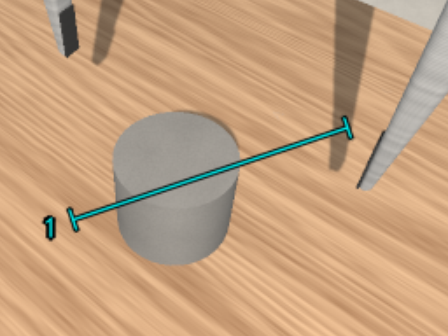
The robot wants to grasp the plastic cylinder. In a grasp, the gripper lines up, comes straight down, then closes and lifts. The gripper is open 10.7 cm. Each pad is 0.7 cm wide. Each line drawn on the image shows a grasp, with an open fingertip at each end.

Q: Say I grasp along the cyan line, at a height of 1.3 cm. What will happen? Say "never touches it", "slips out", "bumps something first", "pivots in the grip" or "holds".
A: holds
